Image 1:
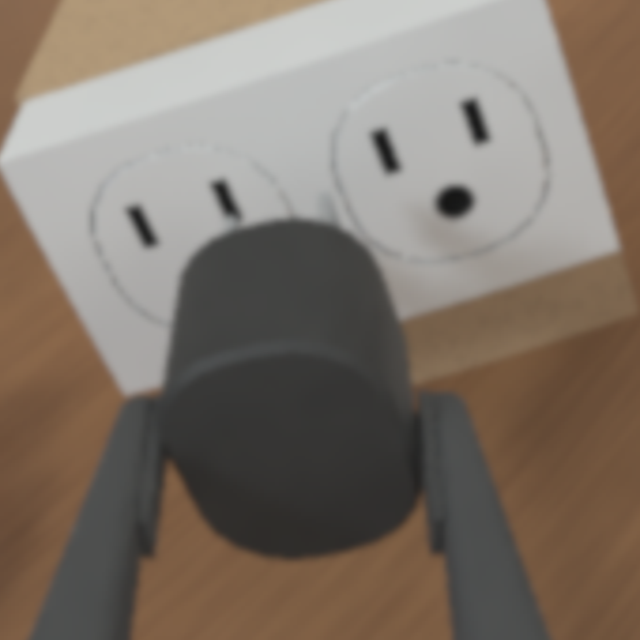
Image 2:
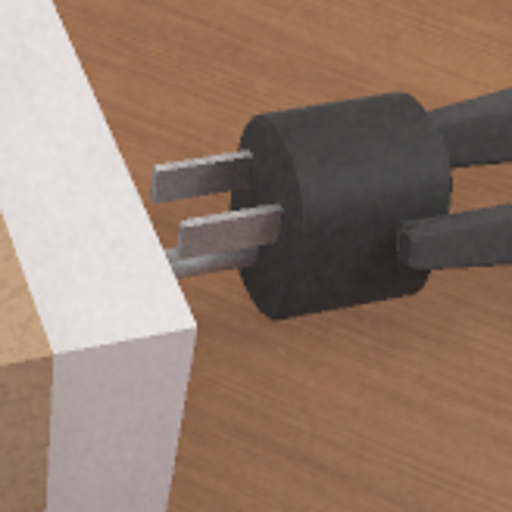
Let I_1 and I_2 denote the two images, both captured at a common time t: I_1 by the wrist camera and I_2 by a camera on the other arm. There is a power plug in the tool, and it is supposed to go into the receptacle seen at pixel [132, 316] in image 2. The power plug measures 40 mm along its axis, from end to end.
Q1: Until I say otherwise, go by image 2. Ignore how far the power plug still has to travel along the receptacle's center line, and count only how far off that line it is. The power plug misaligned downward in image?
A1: No
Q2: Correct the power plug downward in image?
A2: Yes
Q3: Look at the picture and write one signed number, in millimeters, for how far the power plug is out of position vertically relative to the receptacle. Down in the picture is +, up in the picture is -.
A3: -10.5 mm
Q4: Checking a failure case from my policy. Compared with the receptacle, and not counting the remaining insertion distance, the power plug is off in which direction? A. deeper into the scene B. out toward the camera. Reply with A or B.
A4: A
